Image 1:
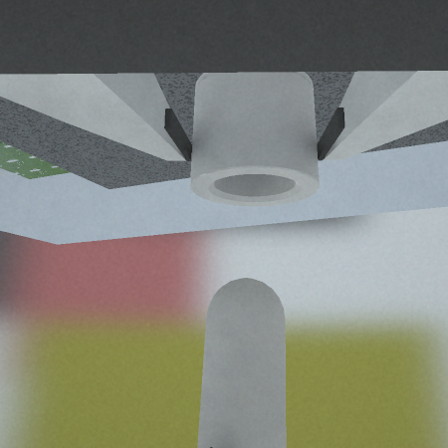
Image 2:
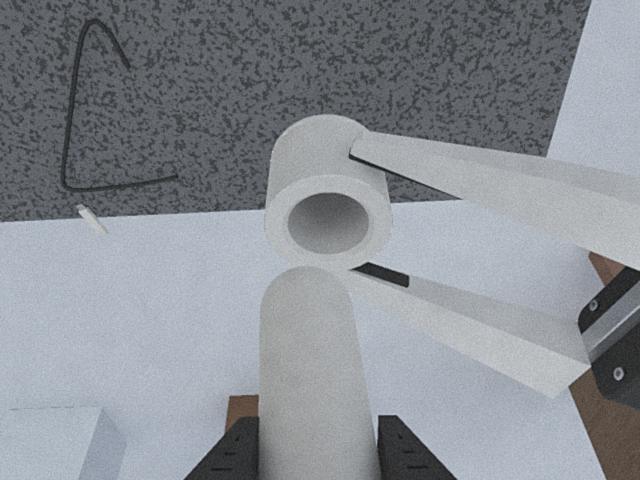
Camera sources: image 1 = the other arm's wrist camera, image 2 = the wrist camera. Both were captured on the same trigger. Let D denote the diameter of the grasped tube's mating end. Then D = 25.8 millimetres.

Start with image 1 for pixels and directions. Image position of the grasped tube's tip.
[246, 279]
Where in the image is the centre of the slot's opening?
[254, 189]
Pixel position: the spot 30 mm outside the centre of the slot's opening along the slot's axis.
[255, 279]
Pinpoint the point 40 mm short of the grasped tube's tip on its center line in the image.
[242, 415]
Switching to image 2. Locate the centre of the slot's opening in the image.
[328, 228]
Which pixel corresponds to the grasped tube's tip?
[303, 279]
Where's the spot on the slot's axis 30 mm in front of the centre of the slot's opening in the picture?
[330, 294]
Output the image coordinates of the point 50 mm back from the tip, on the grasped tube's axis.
[317, 442]
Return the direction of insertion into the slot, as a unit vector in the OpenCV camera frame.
[-0.01, -0.67, 0.74]
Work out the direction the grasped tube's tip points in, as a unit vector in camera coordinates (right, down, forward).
[-0.08, -0.67, 0.74]
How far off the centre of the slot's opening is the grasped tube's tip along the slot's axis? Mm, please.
28.9 mm
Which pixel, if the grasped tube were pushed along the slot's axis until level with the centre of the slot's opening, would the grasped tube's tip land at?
[304, 216]
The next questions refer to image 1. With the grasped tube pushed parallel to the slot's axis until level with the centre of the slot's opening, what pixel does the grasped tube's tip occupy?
[247, 197]
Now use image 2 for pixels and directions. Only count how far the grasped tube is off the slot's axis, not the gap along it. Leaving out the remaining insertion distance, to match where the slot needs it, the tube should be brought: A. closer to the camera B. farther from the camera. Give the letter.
B
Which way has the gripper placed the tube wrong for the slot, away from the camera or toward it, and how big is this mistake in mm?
Toward the camera, 5.4 mm.
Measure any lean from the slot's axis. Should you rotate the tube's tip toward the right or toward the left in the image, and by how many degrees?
Toward the right, 4°
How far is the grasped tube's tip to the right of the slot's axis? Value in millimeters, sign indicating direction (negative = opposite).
-7.9
